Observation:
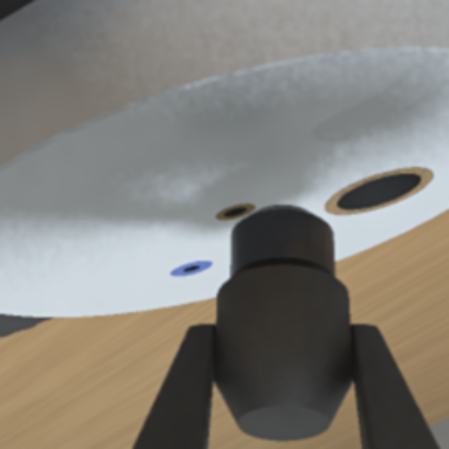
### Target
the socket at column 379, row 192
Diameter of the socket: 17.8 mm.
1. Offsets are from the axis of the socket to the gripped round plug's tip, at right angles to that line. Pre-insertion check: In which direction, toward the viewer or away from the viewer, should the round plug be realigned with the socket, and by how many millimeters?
Away from the viewer, 35.1 mm
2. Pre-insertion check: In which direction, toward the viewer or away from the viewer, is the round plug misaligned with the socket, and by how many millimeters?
Toward the viewer, 35.1 mm
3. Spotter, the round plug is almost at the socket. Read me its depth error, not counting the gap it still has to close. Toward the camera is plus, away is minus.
+35.1 mm
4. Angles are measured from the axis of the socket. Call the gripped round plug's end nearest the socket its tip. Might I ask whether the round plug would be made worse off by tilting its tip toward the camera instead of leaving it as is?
No
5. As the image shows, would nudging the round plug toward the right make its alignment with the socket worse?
No
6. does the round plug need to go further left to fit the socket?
no
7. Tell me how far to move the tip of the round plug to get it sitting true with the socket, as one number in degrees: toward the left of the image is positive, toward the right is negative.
12°
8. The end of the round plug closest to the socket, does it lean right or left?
It leans right.
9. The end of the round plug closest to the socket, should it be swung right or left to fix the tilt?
It should be swung left.
